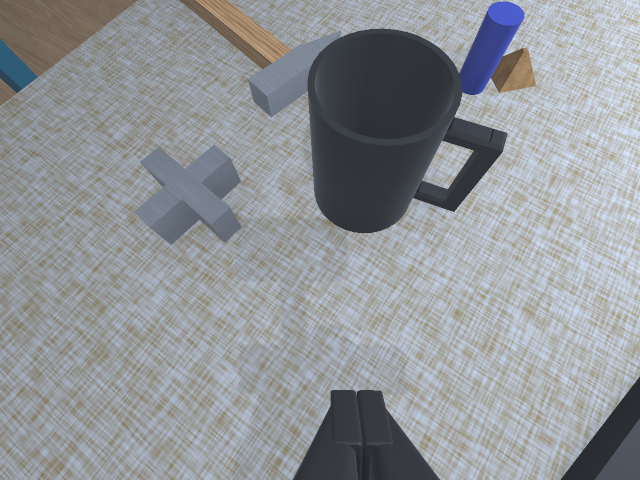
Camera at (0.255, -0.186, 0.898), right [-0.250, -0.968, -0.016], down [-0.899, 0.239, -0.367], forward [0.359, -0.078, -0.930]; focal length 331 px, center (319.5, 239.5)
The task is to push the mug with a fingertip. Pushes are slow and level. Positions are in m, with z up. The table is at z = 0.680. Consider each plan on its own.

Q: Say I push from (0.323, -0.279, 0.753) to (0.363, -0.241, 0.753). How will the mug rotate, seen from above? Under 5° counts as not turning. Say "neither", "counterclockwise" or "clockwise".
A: clockwise

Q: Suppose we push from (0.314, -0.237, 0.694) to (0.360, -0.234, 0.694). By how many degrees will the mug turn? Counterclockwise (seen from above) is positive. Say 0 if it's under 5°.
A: -18

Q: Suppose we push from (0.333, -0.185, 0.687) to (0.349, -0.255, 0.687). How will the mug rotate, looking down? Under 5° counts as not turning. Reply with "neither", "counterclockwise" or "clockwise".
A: counterclockwise

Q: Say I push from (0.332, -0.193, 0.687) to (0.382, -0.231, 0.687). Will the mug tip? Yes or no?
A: No
